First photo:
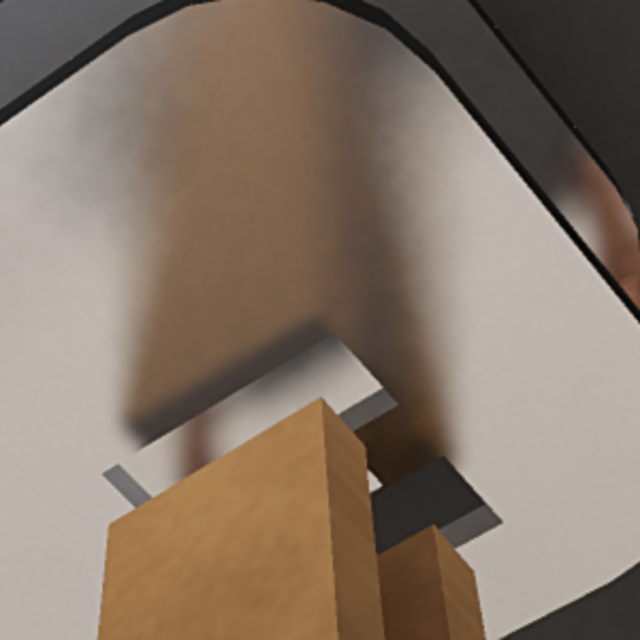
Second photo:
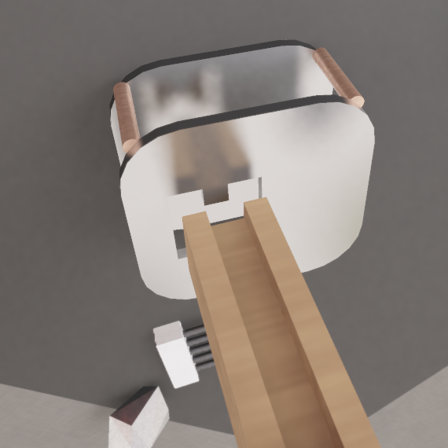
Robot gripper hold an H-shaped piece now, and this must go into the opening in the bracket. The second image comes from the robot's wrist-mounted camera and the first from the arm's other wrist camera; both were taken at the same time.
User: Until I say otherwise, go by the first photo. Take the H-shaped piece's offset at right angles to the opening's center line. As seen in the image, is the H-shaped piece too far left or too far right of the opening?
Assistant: Too far left
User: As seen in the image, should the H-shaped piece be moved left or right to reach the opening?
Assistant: Right
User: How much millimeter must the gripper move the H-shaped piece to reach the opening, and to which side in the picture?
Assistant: 1.2 mm to the right
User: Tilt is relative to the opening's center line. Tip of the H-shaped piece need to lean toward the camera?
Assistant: Yes
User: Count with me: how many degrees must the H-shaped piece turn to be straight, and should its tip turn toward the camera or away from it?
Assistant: 2 degrees, toward the camera.
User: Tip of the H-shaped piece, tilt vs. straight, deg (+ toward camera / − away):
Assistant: -2°
